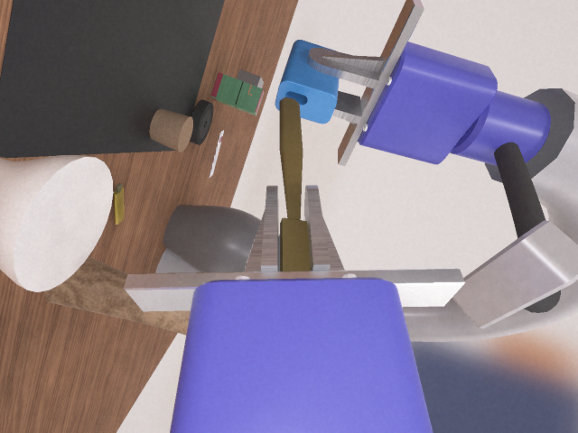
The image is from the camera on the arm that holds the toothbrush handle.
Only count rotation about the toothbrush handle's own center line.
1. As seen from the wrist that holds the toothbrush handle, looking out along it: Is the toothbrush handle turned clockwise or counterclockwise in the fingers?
Clockwise

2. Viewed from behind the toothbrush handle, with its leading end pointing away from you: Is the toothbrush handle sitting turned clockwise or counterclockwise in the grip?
Clockwise

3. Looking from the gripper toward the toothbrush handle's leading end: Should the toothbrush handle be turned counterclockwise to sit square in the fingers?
Yes
